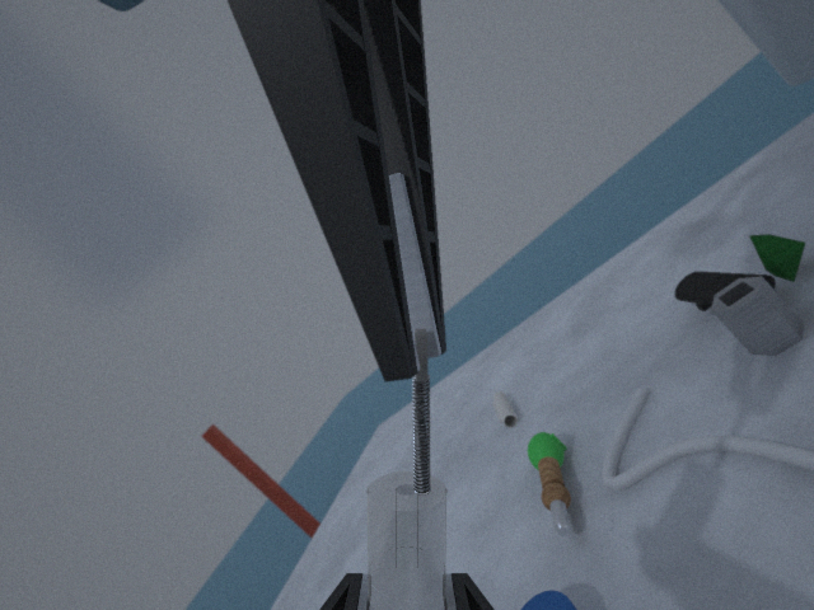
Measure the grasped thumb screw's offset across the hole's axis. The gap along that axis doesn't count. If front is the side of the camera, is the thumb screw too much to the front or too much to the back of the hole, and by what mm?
Too much to the front, 0.9 mm.
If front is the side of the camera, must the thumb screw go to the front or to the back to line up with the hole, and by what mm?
To the back, 0.9 mm.
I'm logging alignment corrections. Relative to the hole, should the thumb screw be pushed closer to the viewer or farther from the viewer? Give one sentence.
It should be pushed farther from the viewer.
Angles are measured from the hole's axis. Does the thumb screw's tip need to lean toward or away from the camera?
It needs to lean toward the camera.
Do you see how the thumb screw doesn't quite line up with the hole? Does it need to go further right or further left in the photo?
It needs to go further left.
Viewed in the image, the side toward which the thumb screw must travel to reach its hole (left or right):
Left
